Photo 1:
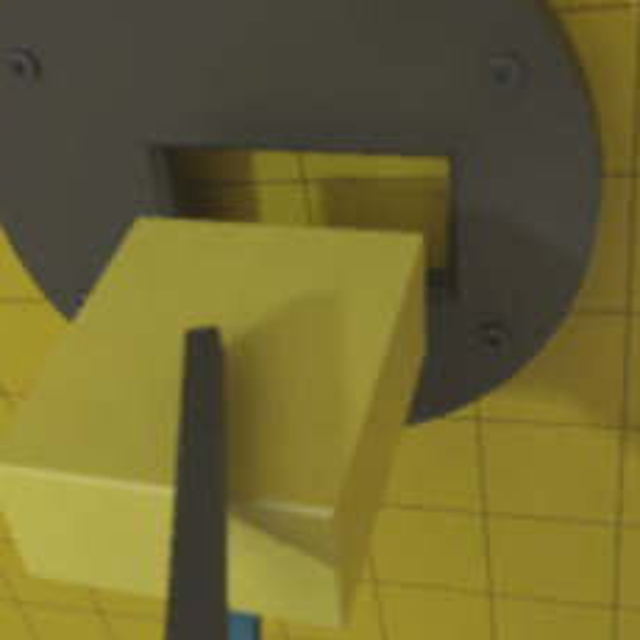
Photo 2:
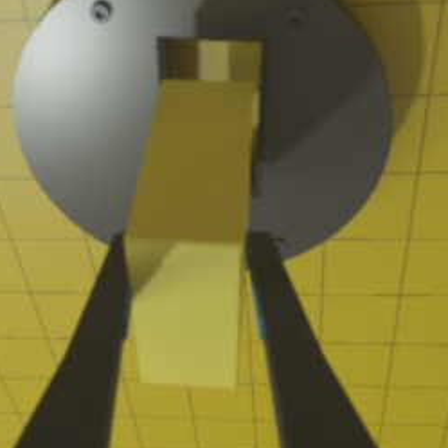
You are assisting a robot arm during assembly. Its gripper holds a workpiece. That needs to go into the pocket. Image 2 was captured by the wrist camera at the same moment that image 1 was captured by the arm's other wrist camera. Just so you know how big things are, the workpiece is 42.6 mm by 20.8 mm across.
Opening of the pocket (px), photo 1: (302,225)
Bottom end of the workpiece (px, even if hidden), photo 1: (283,282)
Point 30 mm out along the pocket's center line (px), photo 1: (249,343)
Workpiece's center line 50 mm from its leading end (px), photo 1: (173,528)
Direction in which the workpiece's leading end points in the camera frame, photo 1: [0.30, -0.69, 0.66]
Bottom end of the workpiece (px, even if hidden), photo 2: (208,155)
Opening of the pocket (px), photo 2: (212,123)
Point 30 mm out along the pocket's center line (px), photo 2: (202,197)
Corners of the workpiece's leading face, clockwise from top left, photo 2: (164,80), (251,82), (246,220), (172,217)
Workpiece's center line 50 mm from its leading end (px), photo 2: (188,309)
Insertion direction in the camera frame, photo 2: [0.10, -0.68, 0.72]
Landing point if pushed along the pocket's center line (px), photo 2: (213,120)
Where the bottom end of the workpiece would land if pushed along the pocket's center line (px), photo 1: (308,225)
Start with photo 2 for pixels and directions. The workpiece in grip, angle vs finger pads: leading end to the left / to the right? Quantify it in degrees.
Right, 6.0 degrees
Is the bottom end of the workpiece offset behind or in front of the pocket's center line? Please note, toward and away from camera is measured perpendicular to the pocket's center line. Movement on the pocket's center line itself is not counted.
In front
